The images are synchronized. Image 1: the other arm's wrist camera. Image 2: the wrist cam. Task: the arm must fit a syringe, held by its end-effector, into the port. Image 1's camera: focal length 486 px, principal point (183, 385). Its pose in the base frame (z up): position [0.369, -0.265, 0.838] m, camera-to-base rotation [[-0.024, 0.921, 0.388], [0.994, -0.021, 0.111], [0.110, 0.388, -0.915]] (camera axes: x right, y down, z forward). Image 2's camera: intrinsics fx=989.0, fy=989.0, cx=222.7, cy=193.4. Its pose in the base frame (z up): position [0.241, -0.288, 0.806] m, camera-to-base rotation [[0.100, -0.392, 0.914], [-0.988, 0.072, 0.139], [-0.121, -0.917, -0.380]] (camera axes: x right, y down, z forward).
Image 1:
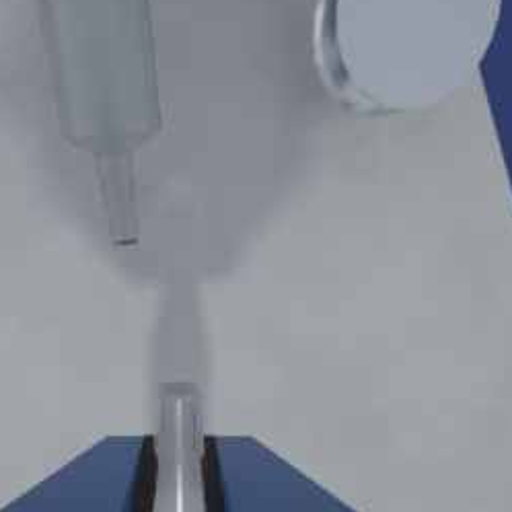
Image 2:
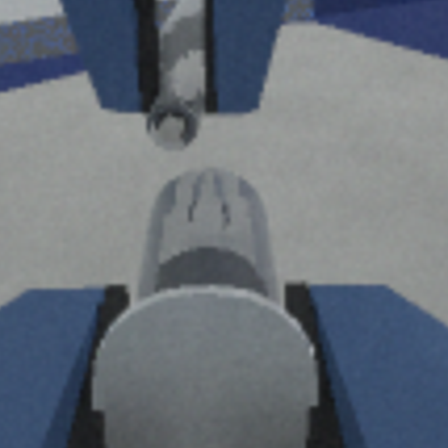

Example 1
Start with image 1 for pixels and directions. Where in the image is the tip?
(126, 242)
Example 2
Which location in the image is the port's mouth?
(179, 388)
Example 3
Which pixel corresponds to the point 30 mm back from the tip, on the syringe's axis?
(97, 33)
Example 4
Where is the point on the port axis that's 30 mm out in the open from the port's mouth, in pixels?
(178, 229)
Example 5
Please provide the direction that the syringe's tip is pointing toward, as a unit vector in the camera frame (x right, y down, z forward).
[0.09, 0.89, 0.46]
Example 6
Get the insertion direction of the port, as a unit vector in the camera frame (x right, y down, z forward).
[0.00, 0.91, 0.41]
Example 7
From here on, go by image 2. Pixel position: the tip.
(208, 185)
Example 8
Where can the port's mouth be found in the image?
(171, 126)
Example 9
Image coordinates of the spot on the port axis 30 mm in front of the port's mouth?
(147, 187)
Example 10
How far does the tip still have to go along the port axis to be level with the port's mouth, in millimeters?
28 mm
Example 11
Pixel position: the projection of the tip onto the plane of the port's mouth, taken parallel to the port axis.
(222, 130)
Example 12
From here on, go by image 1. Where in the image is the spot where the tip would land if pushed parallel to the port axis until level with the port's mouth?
(133, 387)
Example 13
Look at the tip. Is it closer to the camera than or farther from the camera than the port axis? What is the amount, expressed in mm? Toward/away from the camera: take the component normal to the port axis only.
Farther, 1 mm
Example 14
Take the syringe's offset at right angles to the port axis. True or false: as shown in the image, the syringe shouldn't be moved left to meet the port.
True
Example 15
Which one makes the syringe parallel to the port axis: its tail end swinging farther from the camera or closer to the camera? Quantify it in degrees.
Farther, 3°
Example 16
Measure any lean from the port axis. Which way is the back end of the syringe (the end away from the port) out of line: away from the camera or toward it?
Toward it
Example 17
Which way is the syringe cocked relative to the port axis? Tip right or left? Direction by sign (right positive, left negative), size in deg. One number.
5
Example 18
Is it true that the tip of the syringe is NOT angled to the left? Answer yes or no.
yes
